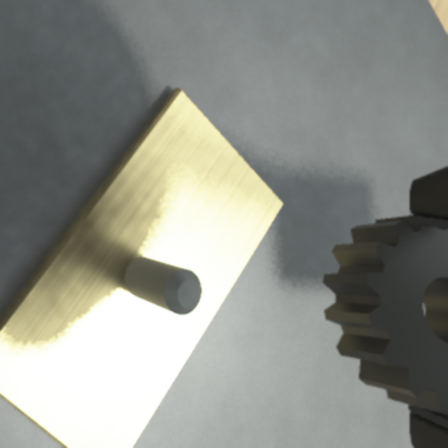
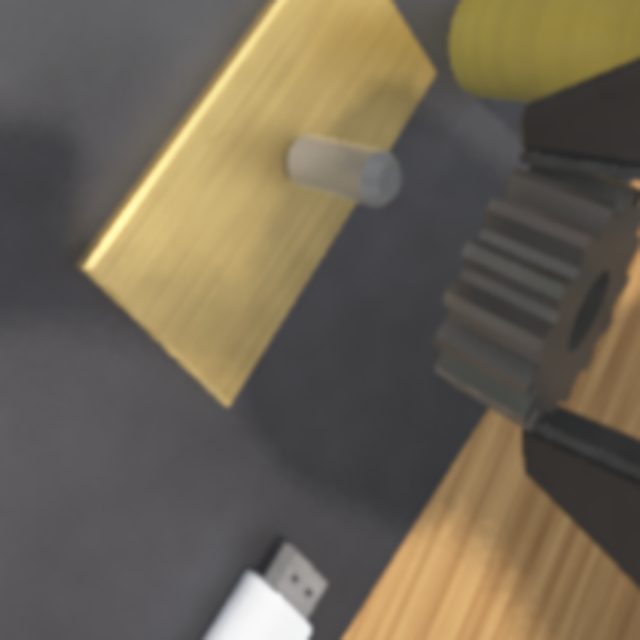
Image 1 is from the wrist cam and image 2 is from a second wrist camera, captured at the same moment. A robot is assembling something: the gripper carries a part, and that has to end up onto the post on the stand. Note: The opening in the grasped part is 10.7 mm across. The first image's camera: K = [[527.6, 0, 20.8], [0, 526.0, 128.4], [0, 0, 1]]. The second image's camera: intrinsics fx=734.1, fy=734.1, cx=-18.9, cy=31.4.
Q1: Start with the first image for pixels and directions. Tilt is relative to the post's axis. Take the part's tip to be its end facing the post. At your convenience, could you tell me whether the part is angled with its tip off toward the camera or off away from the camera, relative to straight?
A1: Away

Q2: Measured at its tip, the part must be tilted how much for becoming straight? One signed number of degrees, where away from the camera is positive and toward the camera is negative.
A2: -12.8°

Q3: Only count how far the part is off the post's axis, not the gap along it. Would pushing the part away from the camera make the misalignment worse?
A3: Yes

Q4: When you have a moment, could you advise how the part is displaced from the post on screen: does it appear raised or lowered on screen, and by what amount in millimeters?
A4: Raised, 9.1 mm

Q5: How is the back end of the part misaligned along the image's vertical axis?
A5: Tilted up
